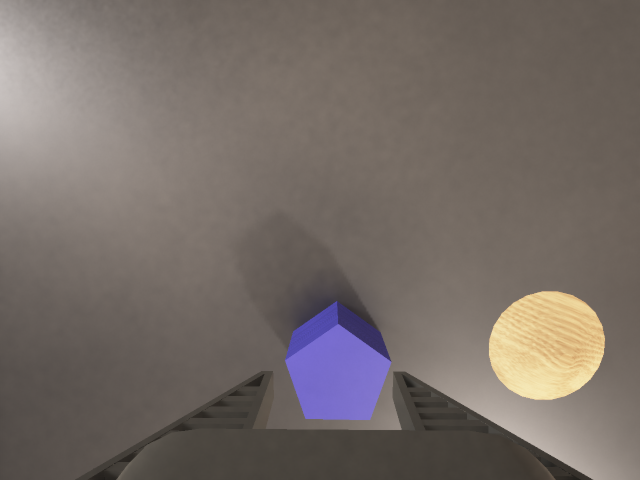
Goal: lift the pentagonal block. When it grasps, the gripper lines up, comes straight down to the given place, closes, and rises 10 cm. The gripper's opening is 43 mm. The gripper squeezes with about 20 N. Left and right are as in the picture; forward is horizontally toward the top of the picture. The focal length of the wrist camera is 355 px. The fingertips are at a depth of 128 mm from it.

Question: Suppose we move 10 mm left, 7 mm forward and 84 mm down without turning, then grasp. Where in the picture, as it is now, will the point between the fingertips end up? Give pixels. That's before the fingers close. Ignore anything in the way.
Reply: (315, 298)

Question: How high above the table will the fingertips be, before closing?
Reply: 26 mm

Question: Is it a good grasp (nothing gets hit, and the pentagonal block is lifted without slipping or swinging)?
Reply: No

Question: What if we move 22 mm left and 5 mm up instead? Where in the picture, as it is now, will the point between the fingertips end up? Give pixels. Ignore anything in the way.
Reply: (269, 391)

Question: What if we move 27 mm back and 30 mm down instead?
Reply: (332, 406)

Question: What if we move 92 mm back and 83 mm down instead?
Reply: (331, 454)

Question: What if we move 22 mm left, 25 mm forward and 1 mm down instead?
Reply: (271, 316)

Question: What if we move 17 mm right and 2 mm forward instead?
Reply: (380, 379)

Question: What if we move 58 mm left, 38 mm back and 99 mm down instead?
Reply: (243, 358)
